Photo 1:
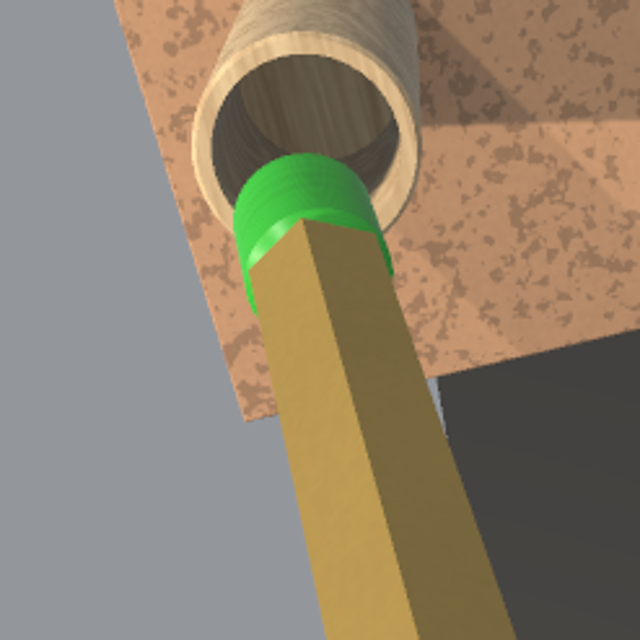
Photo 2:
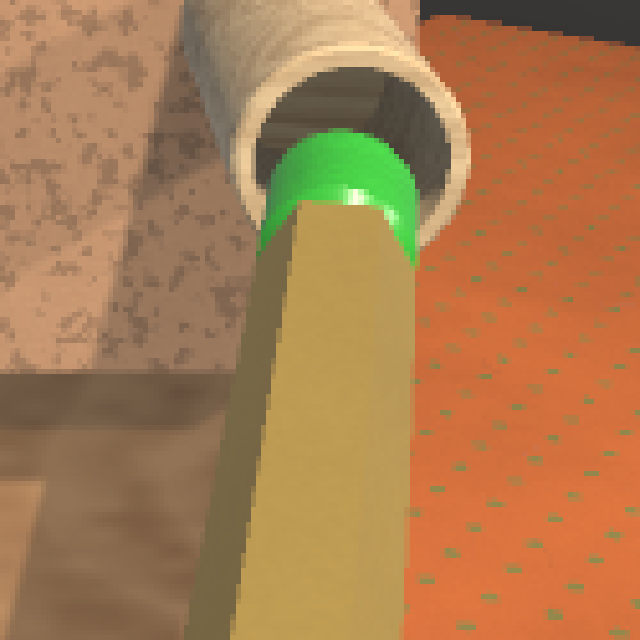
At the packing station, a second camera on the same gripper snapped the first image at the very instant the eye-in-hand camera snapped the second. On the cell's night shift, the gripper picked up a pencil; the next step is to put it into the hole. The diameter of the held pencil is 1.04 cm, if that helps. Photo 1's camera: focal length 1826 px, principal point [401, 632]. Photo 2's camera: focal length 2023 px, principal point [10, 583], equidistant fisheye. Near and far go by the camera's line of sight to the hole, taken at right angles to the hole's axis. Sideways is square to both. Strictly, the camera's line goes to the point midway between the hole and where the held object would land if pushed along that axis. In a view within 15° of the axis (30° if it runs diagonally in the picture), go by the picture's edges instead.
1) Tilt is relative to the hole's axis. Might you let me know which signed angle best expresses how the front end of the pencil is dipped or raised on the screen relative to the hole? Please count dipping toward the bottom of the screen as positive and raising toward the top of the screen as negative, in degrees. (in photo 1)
-9°
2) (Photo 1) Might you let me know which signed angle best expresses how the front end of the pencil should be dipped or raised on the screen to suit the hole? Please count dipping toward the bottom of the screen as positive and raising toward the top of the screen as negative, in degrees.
+9°
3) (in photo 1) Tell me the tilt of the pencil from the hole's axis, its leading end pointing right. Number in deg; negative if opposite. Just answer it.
-9
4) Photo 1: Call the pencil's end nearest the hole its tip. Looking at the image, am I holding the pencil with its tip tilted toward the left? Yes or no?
Yes
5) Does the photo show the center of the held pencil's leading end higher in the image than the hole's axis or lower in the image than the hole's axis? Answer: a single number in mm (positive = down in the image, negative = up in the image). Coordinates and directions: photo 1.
2.3
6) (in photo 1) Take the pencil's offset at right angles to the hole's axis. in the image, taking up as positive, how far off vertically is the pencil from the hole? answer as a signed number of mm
-2.3 mm
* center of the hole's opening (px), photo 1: [306, 151]
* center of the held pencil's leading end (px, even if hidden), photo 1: [301, 215]
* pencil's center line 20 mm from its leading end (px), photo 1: [337, 341]
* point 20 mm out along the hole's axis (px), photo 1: [293, 222]
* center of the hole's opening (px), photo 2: [352, 162]
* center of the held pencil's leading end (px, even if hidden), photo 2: [343, 194]
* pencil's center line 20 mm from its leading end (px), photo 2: [329, 325]
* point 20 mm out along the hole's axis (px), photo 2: [400, 250]
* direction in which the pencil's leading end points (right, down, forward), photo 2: [0.18, -0.57, 0.80]
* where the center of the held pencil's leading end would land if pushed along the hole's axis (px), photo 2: [322, 155]
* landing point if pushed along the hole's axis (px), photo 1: [307, 181]
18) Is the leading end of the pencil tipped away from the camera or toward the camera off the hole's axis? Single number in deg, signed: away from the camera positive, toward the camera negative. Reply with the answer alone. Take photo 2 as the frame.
0
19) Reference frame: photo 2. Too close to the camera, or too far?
Too close.
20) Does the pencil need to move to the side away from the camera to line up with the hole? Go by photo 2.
Yes
